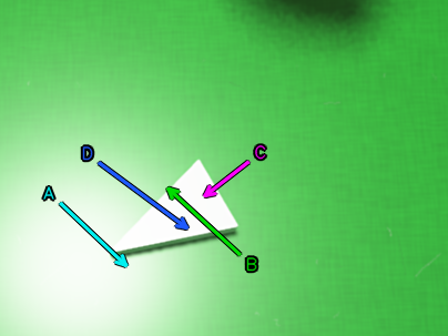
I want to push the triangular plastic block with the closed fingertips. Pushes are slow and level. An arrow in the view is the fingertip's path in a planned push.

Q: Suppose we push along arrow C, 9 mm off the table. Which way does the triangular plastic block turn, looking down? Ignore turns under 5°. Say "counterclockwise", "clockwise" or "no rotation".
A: no rotation
